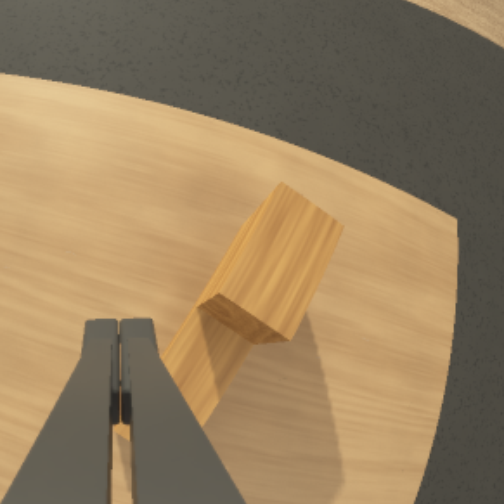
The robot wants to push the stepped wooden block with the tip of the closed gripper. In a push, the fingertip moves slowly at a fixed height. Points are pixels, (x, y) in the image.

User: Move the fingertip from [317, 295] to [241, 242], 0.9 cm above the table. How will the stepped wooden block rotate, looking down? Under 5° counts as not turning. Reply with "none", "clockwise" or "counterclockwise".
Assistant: counterclockwise

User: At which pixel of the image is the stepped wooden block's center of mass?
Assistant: [242, 304]

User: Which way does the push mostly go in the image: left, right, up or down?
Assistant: left
